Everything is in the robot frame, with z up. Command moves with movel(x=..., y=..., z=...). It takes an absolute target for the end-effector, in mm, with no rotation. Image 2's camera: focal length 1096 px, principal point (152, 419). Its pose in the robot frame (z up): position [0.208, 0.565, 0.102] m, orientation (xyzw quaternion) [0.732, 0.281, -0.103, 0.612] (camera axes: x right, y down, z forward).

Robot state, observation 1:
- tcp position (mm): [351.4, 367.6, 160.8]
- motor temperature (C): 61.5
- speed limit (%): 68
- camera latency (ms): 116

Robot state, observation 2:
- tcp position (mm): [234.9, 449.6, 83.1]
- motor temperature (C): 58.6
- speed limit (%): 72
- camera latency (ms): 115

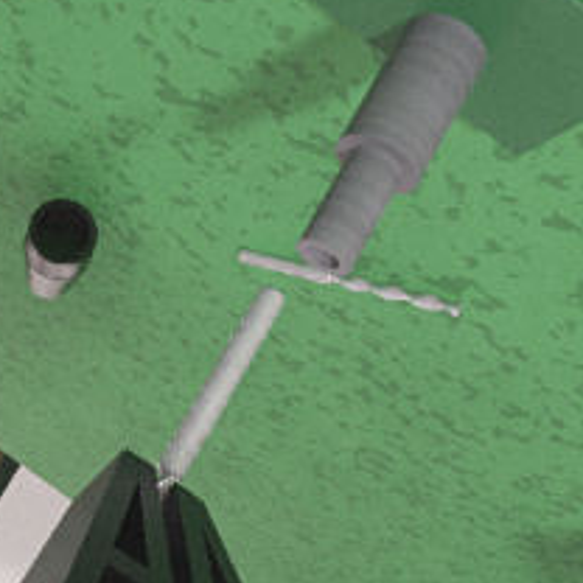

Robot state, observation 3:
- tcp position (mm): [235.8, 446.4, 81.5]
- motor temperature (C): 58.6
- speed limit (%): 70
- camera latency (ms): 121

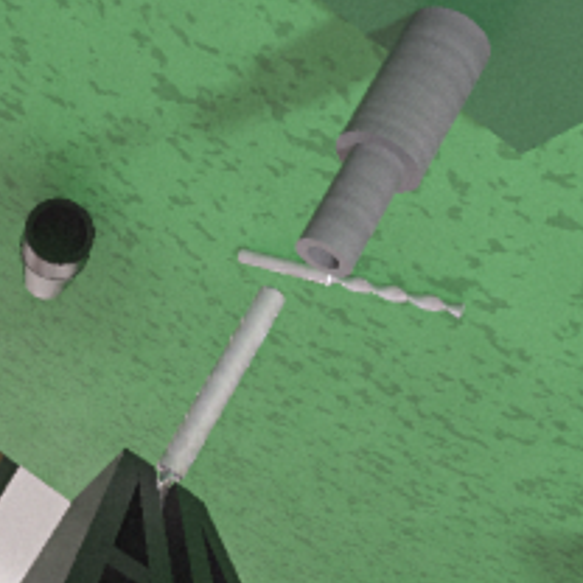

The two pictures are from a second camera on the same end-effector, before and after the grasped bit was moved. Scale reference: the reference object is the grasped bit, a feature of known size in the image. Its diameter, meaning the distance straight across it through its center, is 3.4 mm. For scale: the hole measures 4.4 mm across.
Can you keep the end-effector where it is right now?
movel(x=235.8, y=446.4, z=81.5)
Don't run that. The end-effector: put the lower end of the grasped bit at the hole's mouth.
movel(x=239.8, y=443.1, z=72.8)
